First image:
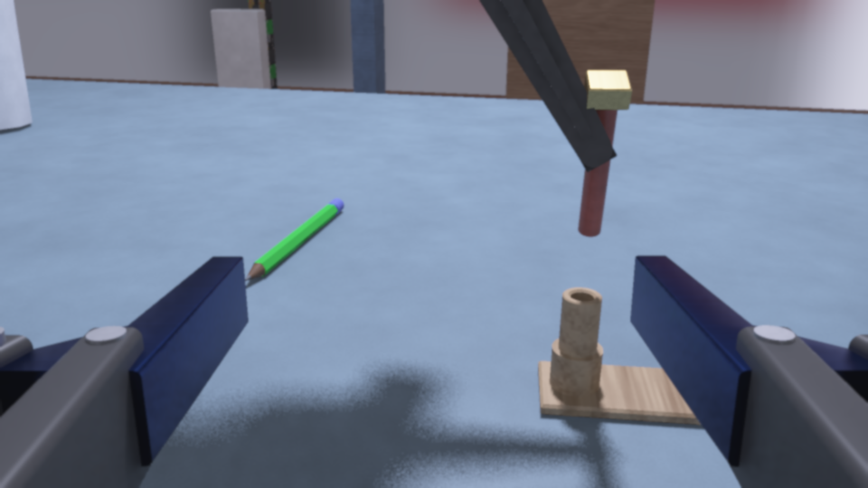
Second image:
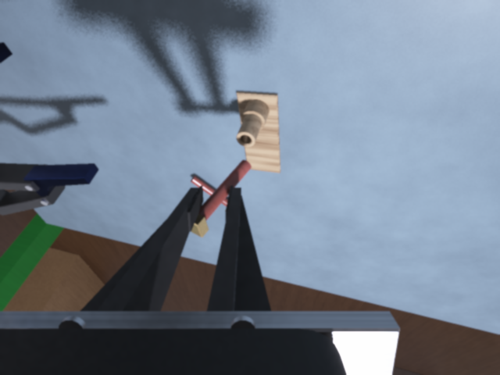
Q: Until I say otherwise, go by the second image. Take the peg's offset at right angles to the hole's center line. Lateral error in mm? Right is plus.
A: 5.9 mm
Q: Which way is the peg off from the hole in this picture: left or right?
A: right
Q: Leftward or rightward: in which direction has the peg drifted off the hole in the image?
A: Rightward
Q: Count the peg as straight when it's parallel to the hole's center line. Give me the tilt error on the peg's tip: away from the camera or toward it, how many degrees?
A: Toward the camera, 6.1°
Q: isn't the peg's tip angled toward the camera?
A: yes
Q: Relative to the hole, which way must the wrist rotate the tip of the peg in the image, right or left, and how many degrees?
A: Left, 16.9 degrees
